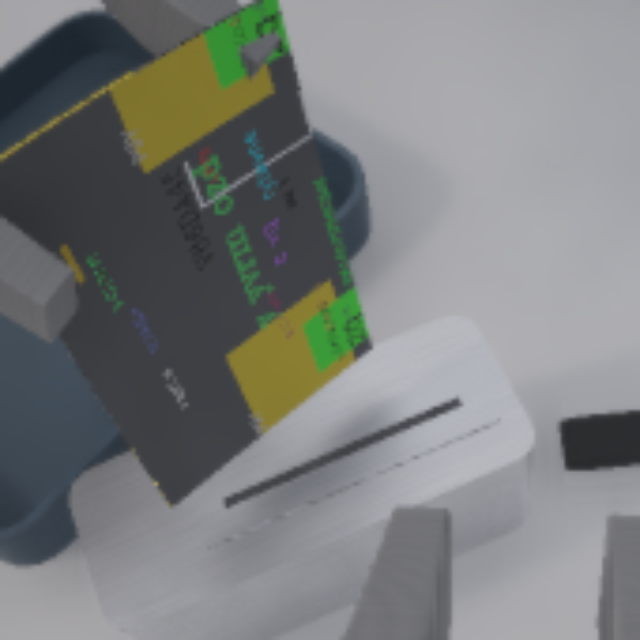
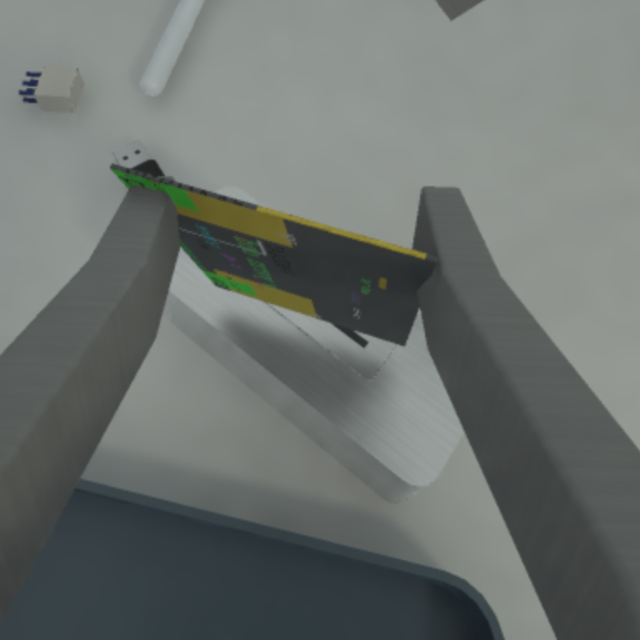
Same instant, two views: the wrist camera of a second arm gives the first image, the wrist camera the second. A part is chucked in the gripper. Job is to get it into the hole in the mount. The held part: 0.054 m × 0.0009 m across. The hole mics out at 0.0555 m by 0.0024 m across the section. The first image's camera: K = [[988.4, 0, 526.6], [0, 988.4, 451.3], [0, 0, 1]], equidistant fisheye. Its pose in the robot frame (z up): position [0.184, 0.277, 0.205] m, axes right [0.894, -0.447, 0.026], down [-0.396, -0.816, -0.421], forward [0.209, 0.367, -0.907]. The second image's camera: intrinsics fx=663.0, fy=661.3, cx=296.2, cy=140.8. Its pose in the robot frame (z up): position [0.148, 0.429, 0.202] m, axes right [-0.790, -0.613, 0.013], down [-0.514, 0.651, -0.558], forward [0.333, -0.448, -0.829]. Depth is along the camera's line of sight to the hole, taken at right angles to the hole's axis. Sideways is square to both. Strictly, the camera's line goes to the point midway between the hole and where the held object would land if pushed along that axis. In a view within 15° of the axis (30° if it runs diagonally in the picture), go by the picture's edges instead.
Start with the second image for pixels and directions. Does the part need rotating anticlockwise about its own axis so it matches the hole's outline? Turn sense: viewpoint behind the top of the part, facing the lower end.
No
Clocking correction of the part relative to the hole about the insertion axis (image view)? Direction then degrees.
CW 19 deg
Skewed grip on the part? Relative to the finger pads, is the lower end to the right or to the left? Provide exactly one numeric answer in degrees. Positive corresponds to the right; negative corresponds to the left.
6
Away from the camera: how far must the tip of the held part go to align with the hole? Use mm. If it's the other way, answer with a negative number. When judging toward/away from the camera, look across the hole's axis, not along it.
12
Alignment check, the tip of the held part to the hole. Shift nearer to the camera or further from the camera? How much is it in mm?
Further, 12 mm
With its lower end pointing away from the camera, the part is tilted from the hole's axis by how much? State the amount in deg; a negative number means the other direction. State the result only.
9
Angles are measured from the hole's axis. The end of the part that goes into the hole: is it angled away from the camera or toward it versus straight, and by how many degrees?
Away from the camera, 9°
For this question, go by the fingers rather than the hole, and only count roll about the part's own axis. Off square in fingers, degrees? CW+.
+16°
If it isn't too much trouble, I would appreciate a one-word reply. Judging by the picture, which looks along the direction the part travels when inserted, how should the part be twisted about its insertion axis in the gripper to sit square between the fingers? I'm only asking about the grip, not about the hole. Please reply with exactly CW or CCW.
CCW
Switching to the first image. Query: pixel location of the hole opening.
(342, 452)
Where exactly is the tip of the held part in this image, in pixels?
(273, 425)
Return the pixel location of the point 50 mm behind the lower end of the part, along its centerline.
(196, 250)
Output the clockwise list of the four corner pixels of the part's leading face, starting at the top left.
(175, 502), (365, 350), (368, 352), (177, 505)
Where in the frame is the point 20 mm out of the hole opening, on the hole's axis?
(328, 408)
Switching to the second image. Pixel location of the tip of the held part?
(307, 314)
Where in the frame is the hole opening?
(289, 287)
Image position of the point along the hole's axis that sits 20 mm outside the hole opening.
(289, 260)
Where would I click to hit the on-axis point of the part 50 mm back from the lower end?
(288, 268)
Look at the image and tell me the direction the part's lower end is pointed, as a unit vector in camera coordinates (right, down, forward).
[0.09, 0.42, 0.90]
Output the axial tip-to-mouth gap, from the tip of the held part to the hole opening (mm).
11 mm
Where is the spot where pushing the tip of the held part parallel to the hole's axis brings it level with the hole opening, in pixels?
(306, 327)
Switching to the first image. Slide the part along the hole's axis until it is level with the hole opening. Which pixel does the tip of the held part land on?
(283, 448)
